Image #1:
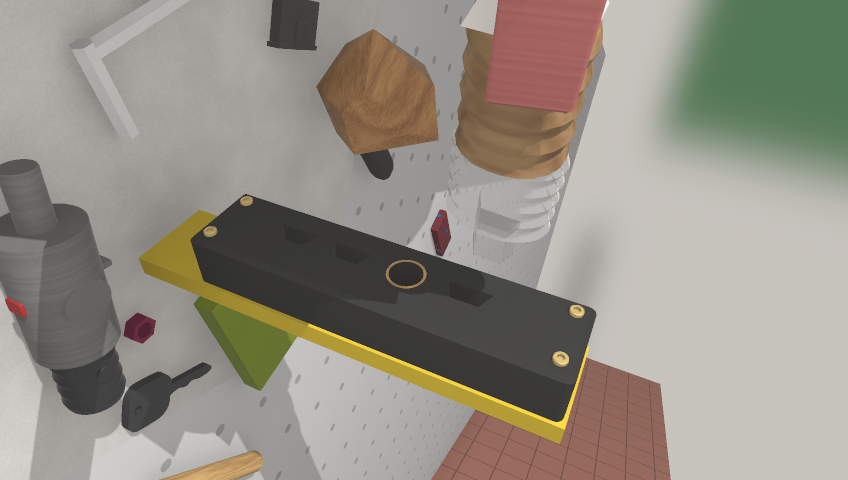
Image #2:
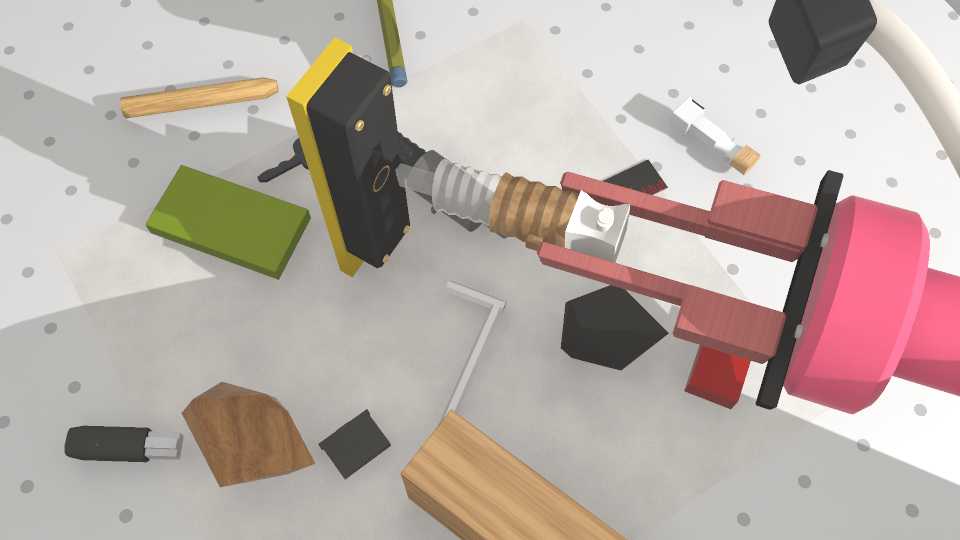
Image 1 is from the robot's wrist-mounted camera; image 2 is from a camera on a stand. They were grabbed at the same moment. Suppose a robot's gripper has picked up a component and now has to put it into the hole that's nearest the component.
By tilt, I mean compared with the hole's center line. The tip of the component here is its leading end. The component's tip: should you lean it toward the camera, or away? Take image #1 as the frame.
toward
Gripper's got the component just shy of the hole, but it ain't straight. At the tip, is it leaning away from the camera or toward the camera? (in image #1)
Away
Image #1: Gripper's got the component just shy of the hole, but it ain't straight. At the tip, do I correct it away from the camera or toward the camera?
Toward
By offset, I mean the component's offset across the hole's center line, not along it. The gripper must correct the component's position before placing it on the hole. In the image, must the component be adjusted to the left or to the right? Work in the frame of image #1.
To the left
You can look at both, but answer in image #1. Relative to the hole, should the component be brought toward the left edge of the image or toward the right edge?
It should be brought toward the left edge.
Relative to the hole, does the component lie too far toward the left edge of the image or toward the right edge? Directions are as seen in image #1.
It lies too far toward the right edge.
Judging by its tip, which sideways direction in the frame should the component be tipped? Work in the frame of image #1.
Right
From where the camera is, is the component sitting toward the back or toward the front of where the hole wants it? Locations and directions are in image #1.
back
